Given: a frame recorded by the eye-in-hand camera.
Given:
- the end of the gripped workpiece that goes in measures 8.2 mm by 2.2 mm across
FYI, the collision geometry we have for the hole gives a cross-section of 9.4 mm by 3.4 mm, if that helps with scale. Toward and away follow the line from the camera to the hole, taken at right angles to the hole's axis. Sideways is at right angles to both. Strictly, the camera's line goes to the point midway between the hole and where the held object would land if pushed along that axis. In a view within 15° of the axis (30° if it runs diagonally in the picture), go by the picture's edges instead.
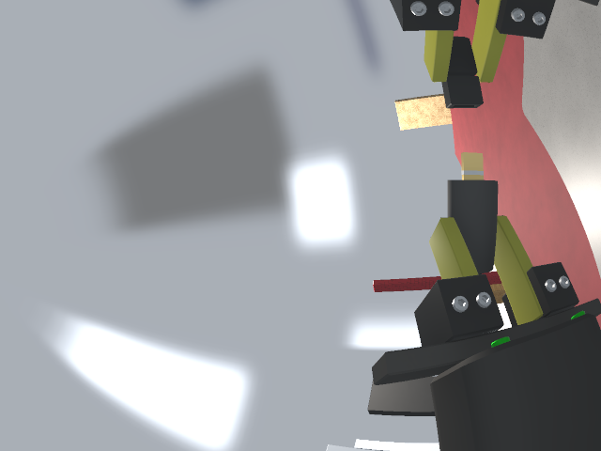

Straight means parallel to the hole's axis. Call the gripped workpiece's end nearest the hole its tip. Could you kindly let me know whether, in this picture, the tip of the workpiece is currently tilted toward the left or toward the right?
The tip is tilted toward the right.
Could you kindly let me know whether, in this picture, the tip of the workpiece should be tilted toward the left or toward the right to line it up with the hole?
The tip should be tilted toward the left.
